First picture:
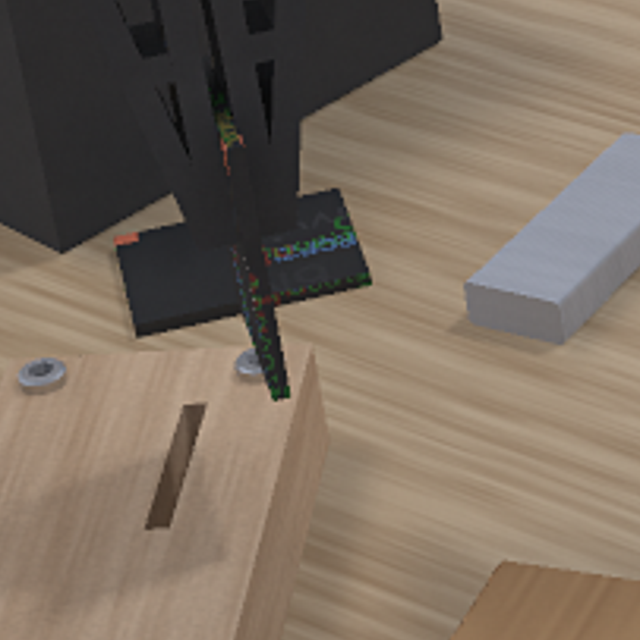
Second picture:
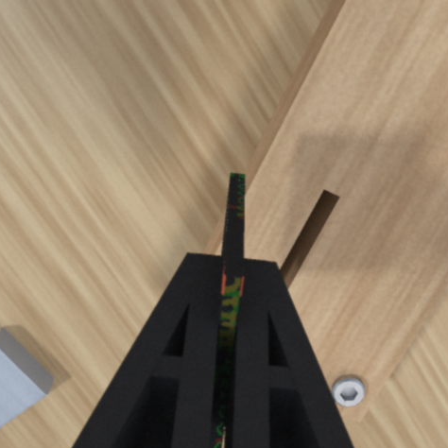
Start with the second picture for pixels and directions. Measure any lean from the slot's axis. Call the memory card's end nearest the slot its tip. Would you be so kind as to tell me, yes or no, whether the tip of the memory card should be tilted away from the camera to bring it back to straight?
Yes
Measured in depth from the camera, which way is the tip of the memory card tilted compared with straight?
Toward the camera
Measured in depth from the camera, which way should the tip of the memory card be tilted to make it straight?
Away from the camera
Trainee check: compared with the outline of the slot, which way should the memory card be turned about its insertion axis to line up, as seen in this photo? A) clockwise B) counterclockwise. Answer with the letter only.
A
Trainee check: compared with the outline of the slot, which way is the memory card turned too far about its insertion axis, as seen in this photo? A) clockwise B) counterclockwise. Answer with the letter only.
B
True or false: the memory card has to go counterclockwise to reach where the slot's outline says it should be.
False.
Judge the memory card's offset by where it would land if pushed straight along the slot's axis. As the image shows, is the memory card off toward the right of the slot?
No
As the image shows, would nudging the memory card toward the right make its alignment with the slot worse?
No
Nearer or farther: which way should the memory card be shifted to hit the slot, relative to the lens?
Farther
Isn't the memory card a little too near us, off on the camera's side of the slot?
Yes
